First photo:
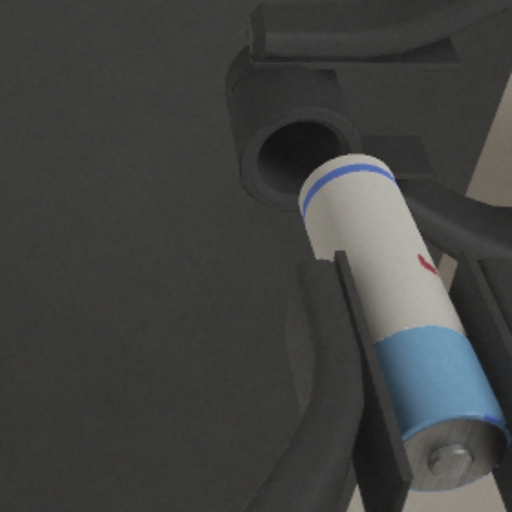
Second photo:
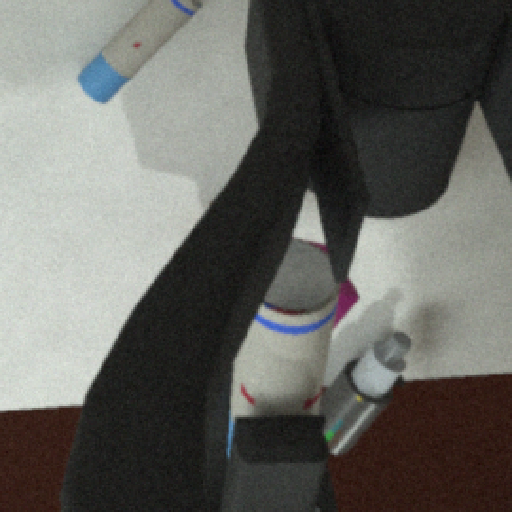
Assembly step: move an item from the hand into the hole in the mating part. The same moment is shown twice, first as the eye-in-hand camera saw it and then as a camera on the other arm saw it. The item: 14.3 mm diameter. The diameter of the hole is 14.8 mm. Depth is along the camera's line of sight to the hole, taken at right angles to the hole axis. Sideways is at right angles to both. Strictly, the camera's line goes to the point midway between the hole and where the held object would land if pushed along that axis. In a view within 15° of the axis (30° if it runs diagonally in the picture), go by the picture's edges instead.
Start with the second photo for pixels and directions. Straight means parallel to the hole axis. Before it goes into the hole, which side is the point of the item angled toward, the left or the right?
It's angled toward the left.

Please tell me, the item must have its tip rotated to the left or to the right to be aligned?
To the right.

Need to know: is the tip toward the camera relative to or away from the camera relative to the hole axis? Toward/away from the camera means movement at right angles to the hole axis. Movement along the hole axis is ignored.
Toward

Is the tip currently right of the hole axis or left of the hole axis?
Left

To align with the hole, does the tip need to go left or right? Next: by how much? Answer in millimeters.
Right, 7 mm

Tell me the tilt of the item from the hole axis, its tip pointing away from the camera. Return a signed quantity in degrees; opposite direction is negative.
+2.2

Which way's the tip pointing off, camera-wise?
Away from the camera.

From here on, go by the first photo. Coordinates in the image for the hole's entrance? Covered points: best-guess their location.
(300, 163)

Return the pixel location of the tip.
(345, 193)

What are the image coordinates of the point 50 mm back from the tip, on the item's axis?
(448, 456)

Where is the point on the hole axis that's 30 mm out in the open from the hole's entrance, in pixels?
(330, 272)

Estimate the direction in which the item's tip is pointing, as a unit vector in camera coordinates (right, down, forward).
[-0.07, -0.70, 0.71]

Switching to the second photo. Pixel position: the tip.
(290, 273)

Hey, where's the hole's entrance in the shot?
(367, 159)

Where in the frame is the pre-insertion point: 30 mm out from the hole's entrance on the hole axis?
(335, 293)

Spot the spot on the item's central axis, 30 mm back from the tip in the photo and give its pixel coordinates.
(276, 392)

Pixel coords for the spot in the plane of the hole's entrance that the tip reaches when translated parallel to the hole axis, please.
(309, 174)

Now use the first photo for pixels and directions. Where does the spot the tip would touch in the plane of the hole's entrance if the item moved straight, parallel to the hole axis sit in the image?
(322, 120)

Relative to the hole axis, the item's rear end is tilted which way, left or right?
Right
